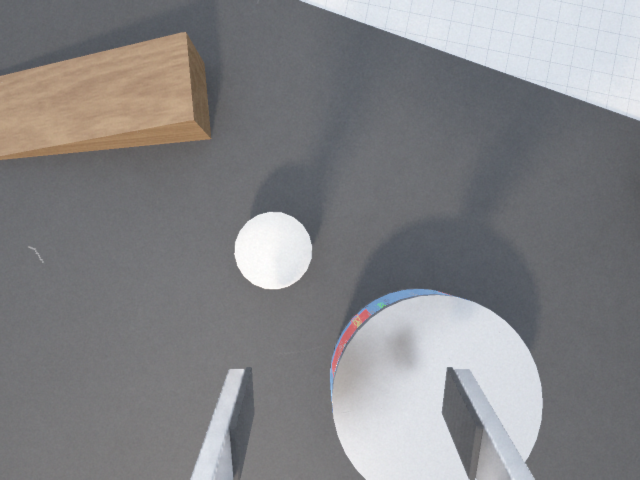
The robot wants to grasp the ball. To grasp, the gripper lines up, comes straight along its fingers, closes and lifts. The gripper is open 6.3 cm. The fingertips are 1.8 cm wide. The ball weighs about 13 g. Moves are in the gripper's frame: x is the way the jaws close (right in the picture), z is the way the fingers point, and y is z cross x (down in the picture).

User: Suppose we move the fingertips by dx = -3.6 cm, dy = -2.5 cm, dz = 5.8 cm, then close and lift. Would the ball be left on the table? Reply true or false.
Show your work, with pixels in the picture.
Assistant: Open fingertips: (190, 257) and (330, 258)
Their height above the table: 1.9 cm
Way in: clear.
The fingers overlap it by 1.5 cm from their tips.
Width at the pads: 3.3 cm
Once gripped, the pads press on it about 10° from head-on.
Weight: about 13 g
Center of mass: (273, 250)
The pads can hold that.
Answer: false

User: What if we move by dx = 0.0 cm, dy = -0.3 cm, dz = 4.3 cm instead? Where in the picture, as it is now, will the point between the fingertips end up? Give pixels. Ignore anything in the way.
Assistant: (341, 318)

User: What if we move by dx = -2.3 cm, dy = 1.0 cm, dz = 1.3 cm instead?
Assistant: (284, 390)
